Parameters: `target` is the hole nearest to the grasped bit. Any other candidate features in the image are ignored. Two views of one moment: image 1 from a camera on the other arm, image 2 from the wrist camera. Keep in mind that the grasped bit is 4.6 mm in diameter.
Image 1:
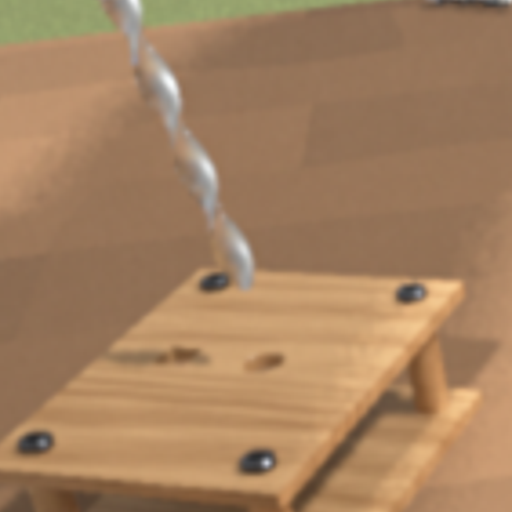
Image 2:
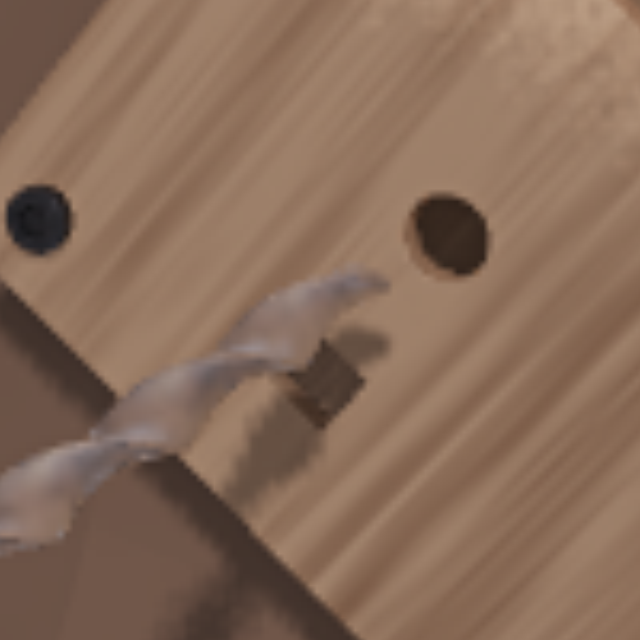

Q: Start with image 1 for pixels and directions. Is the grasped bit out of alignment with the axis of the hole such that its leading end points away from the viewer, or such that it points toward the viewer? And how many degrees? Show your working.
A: If it were straight, the grasped bit would be seen about 66° from end-on
It's seen about 76° from end-on
Its back end leans 76 - 66 = 10° away from the viewer, so its leading end points toward the viewer
So: Toward, 10 degrees
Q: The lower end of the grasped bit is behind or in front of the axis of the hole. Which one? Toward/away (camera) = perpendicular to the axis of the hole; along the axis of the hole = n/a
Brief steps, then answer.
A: Image 1: leading end at (246, 285), hole at (263, 362)
Image 2: leading end at (359, 281), hole at (445, 239)
Let g be the gap along the axis, d the offset away from image 1's camera, and s the offset to the right in image 1
s ≈ 0.1 mm
In image 1 it looks 10.2 mm out along the axis: 0.9 g + 0.44 d = 10.2
In image 2 it looks -0.6 mm across the axis (down is positive): -0.67 d - 0.75 s = -0.6
Solving: g = 11.0 mm, d = 0.8 mm
So: Behind
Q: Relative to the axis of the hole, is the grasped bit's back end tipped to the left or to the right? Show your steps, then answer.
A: Leading end at (246, 285)
30 mm back along its center line: (150, 70)
If it were straight, that would be at (193, 67)
The difference has a component of 43.9 px to the left
At about 8.32 px/mm, that's 43.9 / 8.32 = 5.3 mm
Its back end leans asin(5.3 / 30) = 10° that way, so its leading end points to the right
So: Left
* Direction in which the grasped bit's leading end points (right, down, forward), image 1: [0.30, 0.87, 0.39]
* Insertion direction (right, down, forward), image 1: [0.09, 0.86, 0.50]
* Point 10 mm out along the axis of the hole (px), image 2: (379, 281)
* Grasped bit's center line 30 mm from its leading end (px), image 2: (41, 499)
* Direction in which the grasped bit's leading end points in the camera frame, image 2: [0.67, -0.45, 0.59]
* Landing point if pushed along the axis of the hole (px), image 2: (432, 235)
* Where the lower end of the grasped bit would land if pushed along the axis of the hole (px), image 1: (263, 359)
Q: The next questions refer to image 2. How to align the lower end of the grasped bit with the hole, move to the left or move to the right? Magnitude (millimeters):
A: Right, 0.9 mm
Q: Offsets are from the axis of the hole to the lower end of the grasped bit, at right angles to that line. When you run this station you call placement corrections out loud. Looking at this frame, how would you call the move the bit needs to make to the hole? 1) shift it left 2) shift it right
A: 2
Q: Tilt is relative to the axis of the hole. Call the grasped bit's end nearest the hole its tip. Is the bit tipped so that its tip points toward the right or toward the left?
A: Its tip points toward the right.
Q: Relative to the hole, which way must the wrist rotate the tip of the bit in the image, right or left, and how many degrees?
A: Left, 10 degrees
